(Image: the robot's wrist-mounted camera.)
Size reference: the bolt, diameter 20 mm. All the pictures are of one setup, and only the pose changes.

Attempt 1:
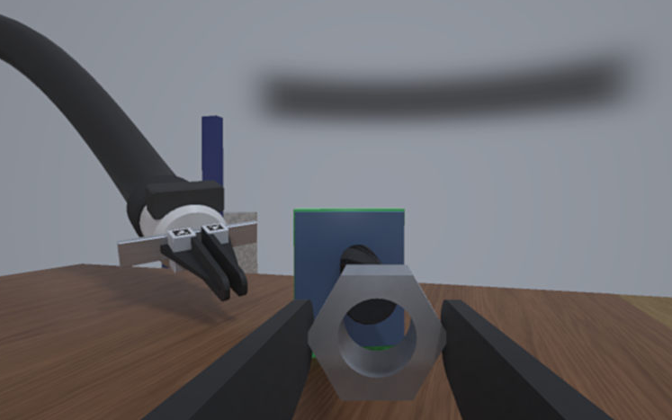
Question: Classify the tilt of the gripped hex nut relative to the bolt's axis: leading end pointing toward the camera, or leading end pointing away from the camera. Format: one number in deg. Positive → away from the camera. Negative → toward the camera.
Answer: 2.7
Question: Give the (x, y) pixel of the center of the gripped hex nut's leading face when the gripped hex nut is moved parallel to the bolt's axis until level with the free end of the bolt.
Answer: (373, 306)

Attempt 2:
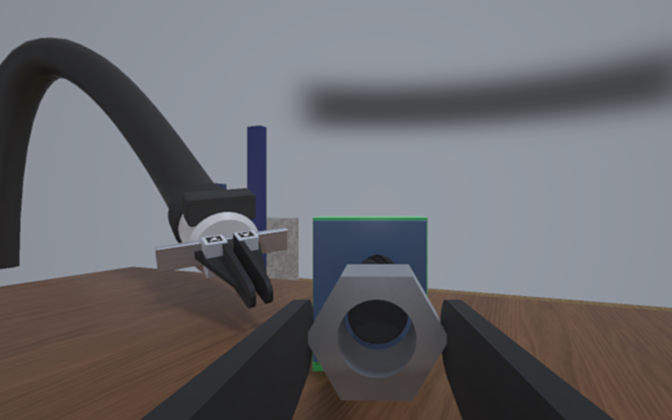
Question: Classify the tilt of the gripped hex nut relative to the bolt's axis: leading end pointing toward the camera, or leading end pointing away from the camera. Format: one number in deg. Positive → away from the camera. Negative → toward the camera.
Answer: -1.8
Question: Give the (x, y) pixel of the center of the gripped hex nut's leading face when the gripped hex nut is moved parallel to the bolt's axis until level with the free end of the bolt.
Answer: (377, 313)

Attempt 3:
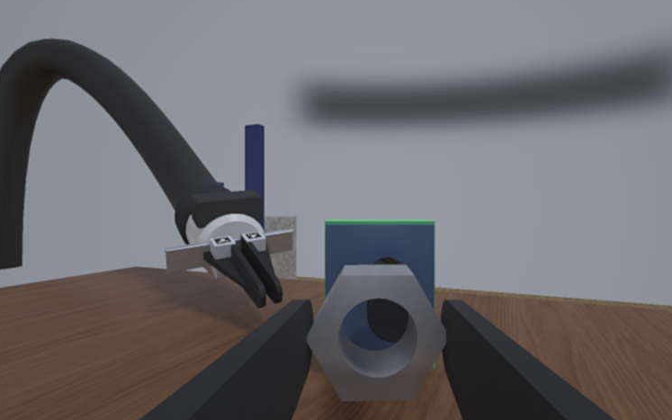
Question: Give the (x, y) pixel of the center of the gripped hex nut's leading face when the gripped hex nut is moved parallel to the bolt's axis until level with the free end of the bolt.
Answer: (375, 307)

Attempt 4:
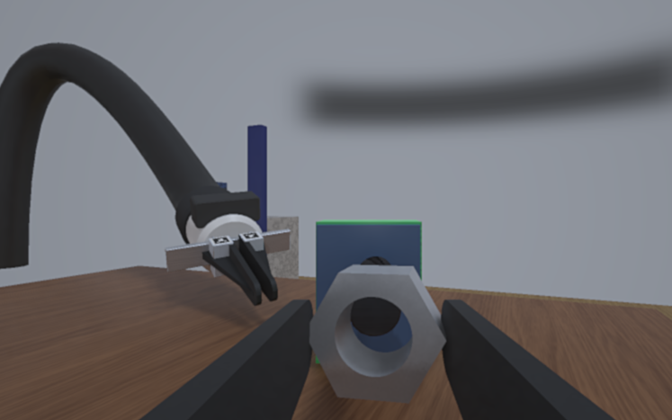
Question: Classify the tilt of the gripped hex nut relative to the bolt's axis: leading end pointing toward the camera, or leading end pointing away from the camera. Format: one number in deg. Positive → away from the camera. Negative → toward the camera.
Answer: 2.1
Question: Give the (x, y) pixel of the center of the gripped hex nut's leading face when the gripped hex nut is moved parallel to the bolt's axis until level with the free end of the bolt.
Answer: (381, 301)

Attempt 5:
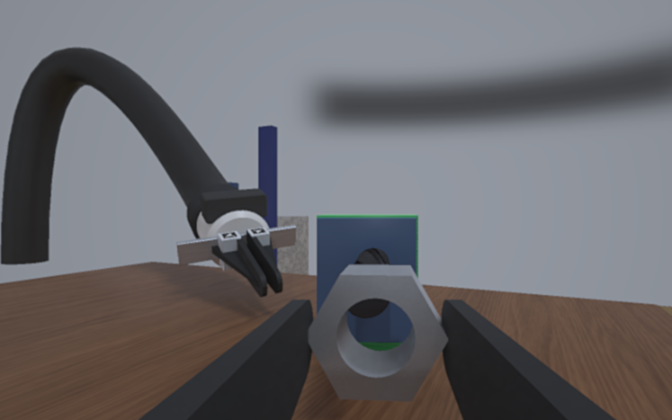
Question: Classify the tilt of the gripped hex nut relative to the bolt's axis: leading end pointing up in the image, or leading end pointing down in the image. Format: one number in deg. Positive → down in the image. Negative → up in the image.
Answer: 0.1
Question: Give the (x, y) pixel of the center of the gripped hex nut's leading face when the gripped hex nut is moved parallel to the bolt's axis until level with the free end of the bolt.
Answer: (381, 294)

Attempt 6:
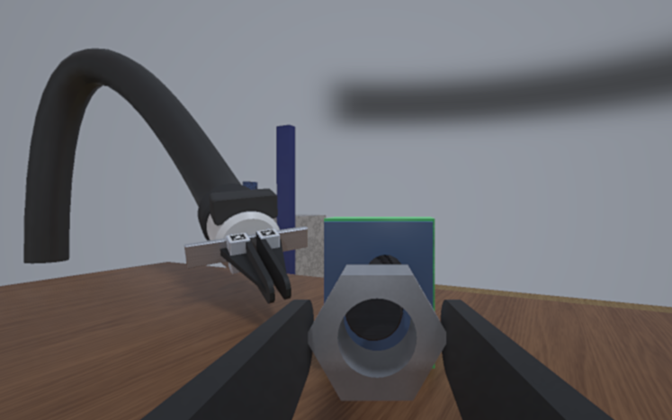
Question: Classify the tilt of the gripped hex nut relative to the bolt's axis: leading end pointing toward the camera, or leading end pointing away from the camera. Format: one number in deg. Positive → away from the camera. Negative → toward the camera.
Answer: 1.4
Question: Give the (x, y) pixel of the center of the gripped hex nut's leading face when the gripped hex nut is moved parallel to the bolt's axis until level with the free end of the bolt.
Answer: (379, 308)

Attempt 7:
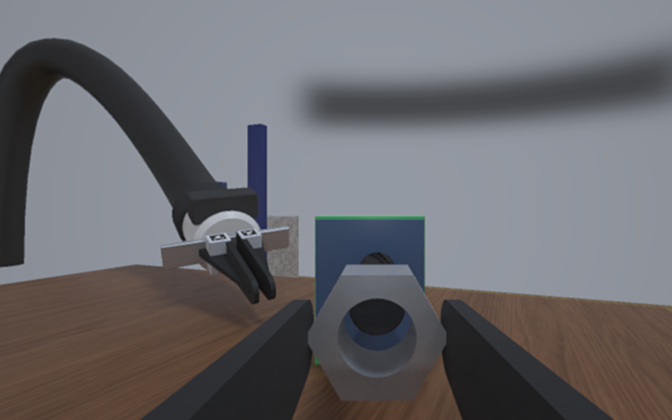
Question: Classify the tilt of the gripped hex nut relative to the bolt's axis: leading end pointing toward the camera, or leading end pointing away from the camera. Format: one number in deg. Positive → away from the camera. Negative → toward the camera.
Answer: 0.0
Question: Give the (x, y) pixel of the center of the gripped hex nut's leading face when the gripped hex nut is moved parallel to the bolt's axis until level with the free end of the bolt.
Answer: (377, 307)

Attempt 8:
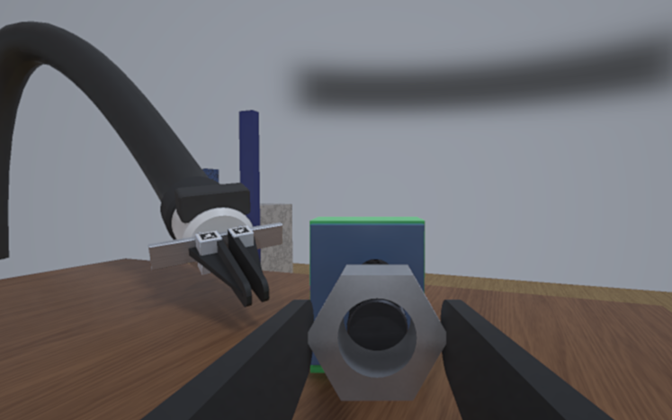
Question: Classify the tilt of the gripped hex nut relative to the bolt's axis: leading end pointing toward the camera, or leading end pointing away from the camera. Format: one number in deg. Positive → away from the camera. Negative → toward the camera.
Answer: 2.2
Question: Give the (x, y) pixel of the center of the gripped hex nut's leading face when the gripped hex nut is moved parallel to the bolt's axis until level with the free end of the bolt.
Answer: (377, 314)
